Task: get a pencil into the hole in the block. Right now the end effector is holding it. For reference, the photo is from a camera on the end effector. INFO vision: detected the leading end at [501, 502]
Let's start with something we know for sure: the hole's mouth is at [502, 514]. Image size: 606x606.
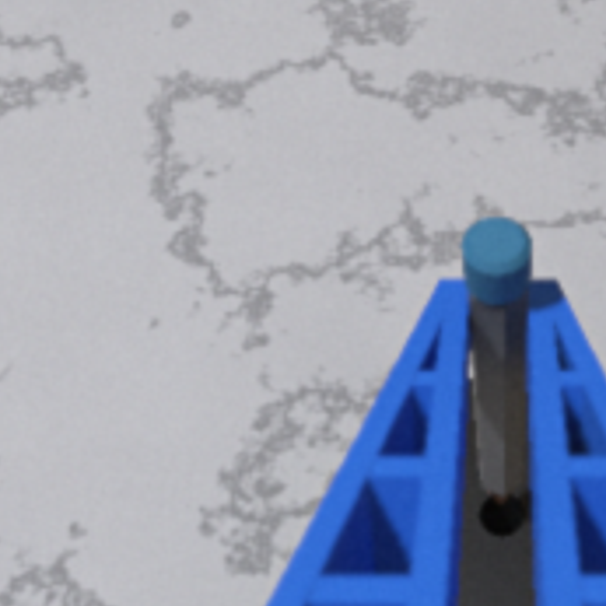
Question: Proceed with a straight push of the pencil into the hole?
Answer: Yes. It's lined up and straight, so slide it straight in.
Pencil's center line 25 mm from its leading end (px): [500, 452]
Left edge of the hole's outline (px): [478, 514]
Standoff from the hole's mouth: 6.4 mm
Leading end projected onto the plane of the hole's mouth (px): [501, 514]
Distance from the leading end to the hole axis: 0.2 mm
